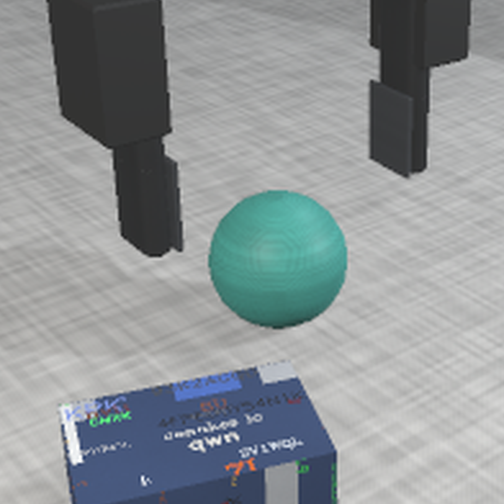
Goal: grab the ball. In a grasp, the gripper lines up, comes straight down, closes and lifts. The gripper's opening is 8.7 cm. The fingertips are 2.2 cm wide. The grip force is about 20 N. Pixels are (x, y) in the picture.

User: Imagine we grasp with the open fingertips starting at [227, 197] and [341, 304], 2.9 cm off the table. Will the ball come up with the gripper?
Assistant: Yes
